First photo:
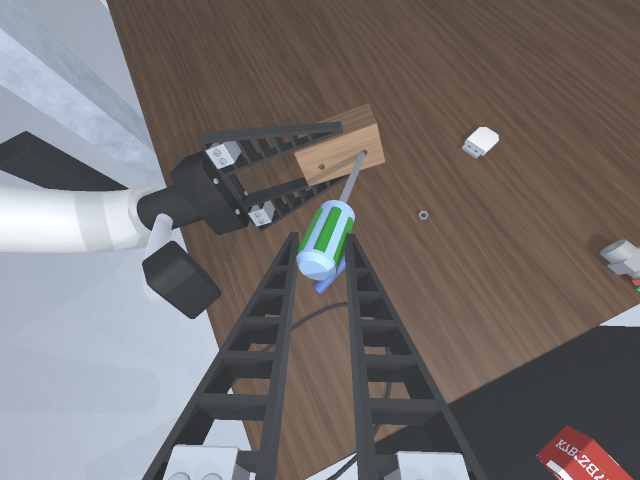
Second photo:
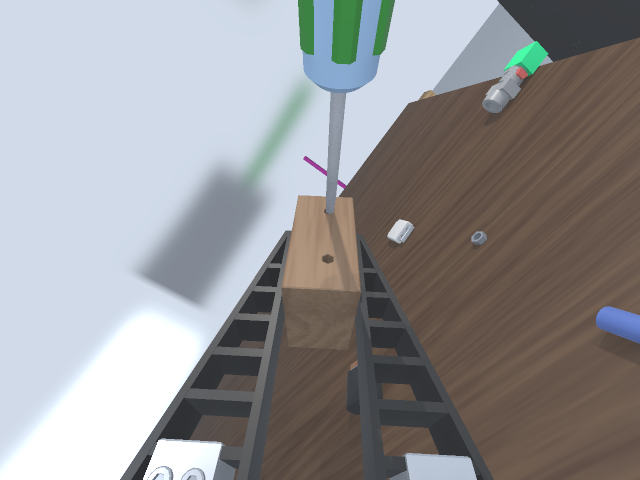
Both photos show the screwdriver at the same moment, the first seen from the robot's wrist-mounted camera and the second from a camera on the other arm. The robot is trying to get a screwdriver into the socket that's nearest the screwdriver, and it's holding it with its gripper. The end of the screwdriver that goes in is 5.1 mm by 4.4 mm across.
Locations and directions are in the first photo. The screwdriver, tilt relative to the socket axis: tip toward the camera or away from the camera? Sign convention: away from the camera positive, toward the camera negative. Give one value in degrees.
-1

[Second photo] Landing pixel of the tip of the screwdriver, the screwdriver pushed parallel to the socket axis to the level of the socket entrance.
(329, 212)

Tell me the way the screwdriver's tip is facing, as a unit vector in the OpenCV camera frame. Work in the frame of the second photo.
[-0.01, 0.49, 0.87]

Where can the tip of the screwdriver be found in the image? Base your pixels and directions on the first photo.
(362, 154)

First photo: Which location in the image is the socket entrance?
(363, 153)

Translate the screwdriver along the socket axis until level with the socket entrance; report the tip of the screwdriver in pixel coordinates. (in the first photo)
(362, 154)

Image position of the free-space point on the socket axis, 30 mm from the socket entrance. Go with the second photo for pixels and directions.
(332, 159)

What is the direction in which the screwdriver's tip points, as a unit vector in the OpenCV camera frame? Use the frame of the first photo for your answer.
[0.31, -0.71, 0.63]

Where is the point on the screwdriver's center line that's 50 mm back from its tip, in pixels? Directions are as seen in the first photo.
(346, 192)

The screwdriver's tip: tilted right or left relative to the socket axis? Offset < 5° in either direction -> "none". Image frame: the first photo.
right

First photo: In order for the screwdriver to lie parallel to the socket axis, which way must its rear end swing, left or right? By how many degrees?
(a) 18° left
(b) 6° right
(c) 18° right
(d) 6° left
c

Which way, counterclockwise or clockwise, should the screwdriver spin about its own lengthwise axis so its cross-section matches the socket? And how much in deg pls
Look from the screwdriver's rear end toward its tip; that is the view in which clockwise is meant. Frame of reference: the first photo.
Can't tell exactly from this view: somewhere between 8° clockwise and 27° counterclockwise. I'd look again from closer, or from another side.

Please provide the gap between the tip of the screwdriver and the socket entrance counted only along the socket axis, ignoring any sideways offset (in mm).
1.0 mm

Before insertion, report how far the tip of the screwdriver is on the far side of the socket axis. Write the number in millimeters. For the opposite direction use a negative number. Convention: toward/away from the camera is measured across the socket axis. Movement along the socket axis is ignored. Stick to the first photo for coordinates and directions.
+0.4

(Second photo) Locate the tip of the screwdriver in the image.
(330, 210)

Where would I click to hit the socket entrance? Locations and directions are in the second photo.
(329, 211)

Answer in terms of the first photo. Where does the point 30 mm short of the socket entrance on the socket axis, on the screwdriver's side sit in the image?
(367, 170)

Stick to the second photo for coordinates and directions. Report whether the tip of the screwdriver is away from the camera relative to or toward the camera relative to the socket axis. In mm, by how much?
toward, 1.3 mm

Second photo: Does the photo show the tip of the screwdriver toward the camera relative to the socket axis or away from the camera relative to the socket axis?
toward
